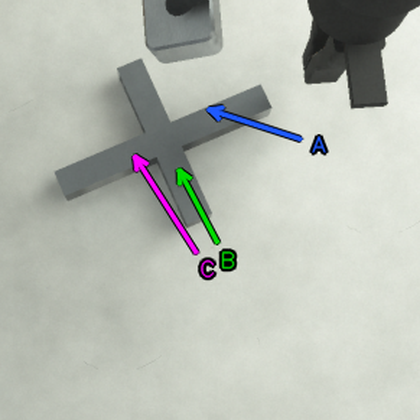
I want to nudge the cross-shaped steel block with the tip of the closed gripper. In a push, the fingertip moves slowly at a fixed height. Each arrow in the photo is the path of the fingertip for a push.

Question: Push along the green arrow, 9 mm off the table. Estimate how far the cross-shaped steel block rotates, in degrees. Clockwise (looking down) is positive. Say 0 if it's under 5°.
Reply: 0
